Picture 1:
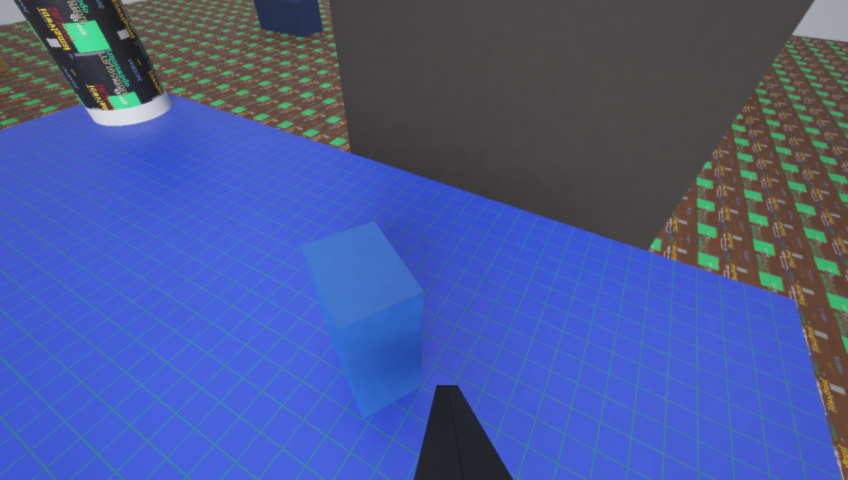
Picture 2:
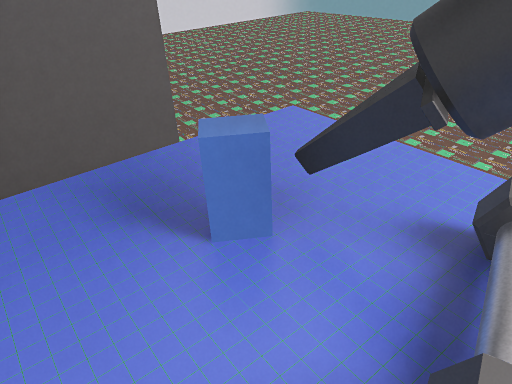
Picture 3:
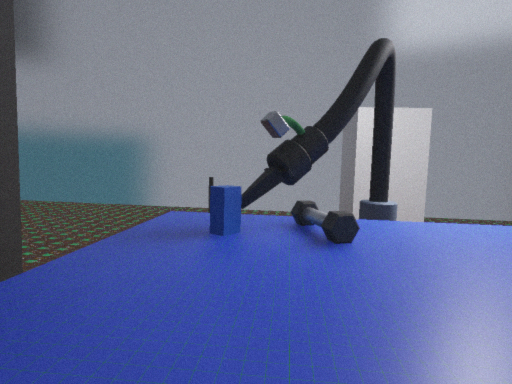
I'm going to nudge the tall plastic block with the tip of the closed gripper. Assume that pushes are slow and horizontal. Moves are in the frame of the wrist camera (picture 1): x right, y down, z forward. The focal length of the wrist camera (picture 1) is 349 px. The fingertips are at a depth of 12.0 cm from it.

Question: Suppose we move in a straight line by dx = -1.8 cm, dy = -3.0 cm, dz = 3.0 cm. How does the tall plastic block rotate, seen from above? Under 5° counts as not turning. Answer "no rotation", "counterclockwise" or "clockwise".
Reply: counterclockwise

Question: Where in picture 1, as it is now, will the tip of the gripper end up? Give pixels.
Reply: (400, 304)

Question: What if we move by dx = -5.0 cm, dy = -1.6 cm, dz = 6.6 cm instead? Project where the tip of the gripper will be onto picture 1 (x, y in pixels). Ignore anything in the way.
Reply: (344, 317)

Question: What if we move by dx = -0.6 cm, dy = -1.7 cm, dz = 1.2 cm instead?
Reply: (427, 346)
